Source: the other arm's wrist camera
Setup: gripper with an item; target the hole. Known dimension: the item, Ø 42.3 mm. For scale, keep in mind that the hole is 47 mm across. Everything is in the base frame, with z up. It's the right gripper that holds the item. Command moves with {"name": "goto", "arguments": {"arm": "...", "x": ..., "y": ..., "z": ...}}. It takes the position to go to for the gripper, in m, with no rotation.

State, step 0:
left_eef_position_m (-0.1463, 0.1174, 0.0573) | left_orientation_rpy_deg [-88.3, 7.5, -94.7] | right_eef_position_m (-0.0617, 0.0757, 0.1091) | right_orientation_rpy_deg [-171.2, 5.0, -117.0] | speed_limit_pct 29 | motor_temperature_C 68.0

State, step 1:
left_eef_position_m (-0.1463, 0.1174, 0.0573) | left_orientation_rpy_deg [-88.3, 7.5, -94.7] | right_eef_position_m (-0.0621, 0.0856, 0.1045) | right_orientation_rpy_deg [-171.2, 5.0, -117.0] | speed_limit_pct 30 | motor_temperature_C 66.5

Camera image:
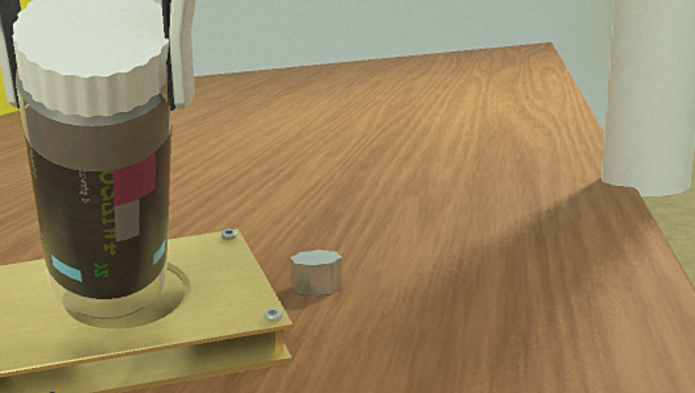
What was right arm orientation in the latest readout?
[-171.2, 5.0, -117.0]
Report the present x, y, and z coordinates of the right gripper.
(-0.0621, 0.0856, 0.1045)
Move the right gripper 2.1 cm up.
{"name": "goto", "arguments": {"arm": "right", "x": -0.0621, "y": 0.0856, "z": 0.1255}}
